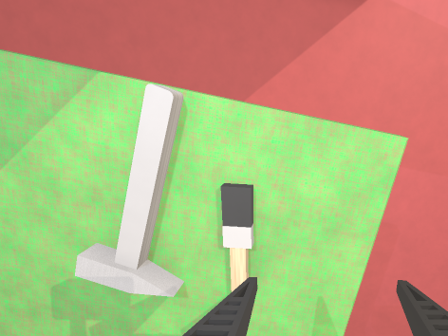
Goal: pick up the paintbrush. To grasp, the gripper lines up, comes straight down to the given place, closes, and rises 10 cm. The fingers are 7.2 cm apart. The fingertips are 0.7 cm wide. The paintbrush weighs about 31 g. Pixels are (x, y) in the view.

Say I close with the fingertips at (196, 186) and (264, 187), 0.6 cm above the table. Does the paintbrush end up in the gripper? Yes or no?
Yes
